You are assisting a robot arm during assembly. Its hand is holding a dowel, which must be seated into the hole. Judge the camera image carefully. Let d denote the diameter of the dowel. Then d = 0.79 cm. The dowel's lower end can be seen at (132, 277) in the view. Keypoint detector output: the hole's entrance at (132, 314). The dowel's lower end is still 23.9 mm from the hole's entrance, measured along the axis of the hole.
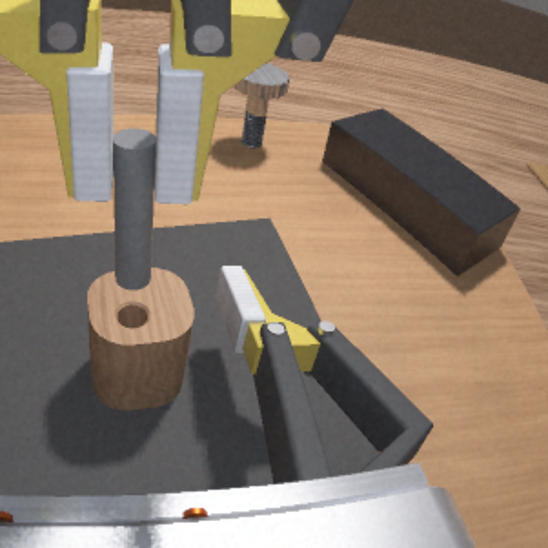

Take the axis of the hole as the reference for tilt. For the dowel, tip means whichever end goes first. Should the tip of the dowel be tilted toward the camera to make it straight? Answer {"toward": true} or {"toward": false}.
{"toward": false}

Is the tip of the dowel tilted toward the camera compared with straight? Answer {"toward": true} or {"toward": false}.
{"toward": true}

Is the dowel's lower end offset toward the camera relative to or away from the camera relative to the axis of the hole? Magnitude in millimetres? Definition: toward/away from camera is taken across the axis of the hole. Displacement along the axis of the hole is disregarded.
toward, 9.7 mm

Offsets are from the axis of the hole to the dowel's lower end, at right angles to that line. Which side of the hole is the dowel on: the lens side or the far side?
the lens side
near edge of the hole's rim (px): (131, 326)
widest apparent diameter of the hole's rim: 31 px
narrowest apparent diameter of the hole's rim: 23 px
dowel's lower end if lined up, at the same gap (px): (134, 248)
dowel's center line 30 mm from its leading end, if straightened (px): (136, 165)
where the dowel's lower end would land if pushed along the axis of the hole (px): (130, 343)
